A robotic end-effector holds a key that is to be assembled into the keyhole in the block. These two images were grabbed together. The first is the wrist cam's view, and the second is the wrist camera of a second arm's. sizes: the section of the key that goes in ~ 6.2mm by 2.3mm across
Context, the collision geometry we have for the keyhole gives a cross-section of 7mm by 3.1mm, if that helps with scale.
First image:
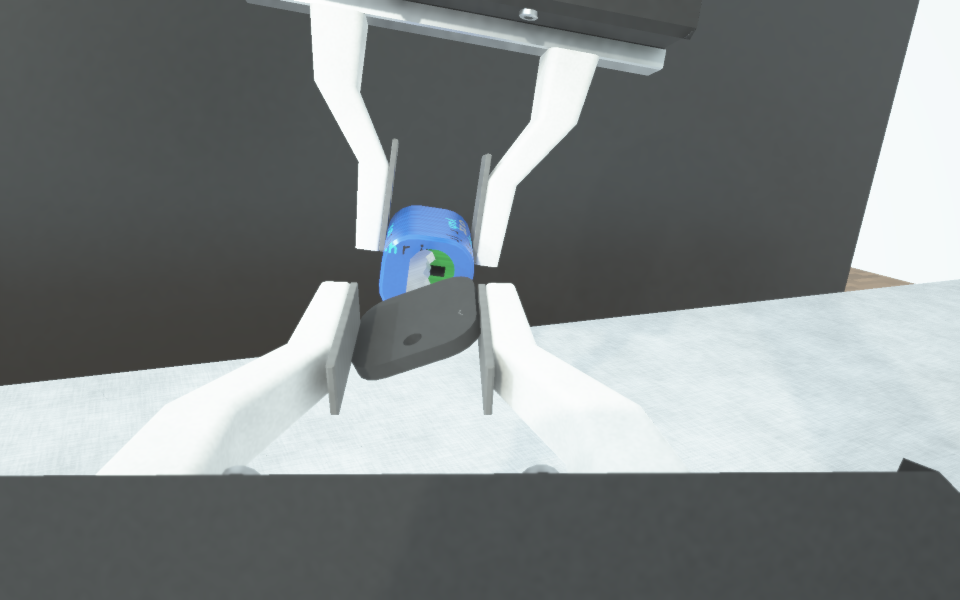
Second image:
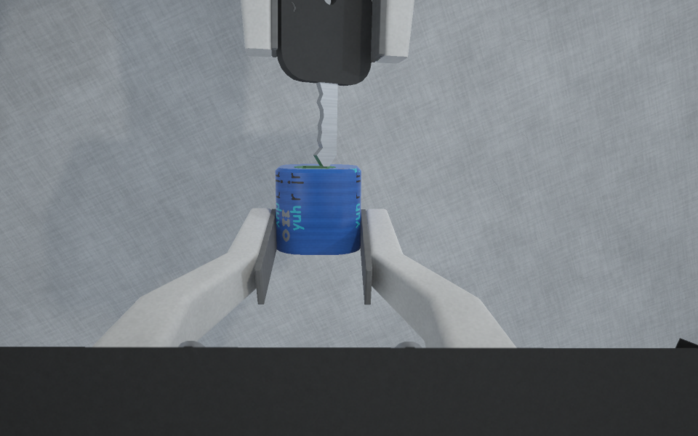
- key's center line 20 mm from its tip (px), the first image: (420, 289)
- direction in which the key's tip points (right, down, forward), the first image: [-0.04, -0.47, 0.88]
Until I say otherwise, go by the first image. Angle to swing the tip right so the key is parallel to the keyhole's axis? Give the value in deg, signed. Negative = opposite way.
-1
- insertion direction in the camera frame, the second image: [-0.01, 0.99, 0.17]
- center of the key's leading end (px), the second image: (324, 166)
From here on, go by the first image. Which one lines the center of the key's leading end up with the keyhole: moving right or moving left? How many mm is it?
right, 2.4 mm
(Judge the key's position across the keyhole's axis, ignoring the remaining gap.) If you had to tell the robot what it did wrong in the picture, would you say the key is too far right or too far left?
I'd say it's too far left.
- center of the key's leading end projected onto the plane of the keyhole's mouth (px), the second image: (324, 168)
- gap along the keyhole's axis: 0.7 mm
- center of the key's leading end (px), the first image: (423, 254)
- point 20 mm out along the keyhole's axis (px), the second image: (314, 95)
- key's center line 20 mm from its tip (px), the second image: (325, 92)
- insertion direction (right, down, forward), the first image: [-0.05, -0.46, 0.89]
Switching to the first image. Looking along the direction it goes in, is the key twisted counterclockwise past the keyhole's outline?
Yes.
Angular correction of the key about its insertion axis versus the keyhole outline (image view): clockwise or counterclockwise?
clockwise
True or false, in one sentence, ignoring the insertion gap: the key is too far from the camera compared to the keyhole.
False, it is not too far from the camera.
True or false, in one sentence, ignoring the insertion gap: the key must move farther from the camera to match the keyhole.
True, it must move farther from the camera.
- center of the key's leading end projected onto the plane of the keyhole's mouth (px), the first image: (423, 253)
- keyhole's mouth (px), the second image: (314, 167)
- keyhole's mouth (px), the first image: (431, 270)
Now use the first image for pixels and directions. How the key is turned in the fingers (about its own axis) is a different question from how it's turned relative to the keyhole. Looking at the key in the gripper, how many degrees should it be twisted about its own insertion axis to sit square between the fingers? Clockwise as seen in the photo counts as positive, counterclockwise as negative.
22°
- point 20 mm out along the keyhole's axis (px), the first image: (431, 305)
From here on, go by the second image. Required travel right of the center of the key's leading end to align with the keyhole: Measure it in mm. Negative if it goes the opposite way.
-2.7
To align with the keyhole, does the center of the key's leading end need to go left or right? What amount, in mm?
left, 2.7 mm
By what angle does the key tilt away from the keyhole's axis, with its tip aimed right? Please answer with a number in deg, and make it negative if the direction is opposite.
-1
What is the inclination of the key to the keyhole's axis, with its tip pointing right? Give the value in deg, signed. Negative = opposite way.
-1
